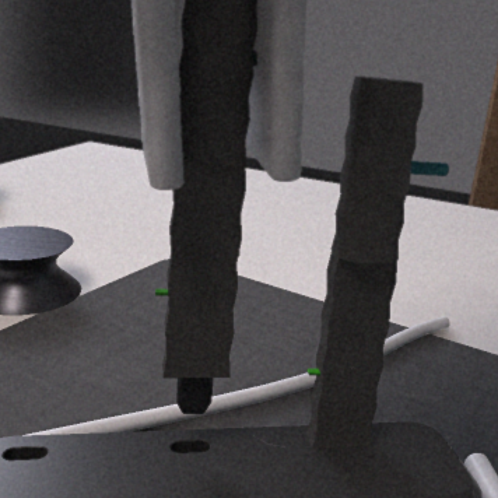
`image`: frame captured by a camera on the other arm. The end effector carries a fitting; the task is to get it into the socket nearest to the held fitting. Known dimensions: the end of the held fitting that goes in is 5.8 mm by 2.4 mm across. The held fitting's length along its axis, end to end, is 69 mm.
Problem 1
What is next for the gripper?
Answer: It's lined up and straight, so push it straight in.
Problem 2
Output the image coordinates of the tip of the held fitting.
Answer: (193, 411)
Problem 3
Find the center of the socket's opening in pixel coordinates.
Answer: (190, 446)
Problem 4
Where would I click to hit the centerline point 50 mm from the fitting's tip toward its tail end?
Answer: (214, 99)
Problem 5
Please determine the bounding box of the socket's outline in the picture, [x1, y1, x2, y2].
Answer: [170, 440, 210, 452]
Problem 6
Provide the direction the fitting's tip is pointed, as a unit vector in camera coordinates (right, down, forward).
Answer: [-0.10, 0.95, 0.29]
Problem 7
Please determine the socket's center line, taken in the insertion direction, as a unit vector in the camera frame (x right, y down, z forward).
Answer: [-0.10, 0.95, 0.30]
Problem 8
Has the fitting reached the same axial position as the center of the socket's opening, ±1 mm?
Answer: No
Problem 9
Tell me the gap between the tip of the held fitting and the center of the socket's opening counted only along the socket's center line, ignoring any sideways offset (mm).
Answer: 6.6 mm
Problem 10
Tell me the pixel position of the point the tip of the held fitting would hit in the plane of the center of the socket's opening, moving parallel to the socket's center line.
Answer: (191, 446)
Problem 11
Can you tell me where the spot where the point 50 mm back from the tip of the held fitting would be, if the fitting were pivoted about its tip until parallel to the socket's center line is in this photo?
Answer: (211, 99)
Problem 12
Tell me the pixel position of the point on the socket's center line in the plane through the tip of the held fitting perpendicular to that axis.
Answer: (192, 411)
